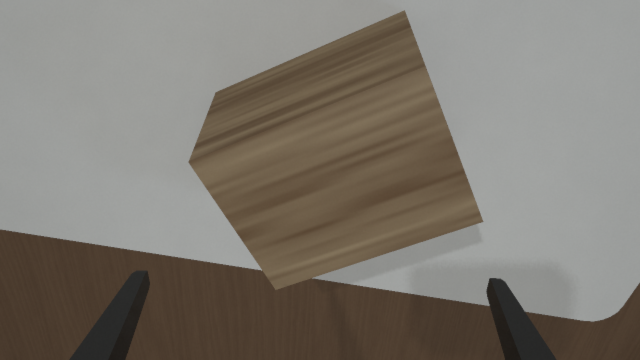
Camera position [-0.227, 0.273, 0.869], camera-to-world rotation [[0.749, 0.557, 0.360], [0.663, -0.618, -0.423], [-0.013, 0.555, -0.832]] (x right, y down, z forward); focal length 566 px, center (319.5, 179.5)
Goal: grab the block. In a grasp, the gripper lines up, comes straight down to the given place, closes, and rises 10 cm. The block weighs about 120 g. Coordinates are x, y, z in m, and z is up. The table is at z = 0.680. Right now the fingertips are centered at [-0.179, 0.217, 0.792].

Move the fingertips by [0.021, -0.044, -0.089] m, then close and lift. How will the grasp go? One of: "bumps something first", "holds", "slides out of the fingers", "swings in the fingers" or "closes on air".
bumps something first
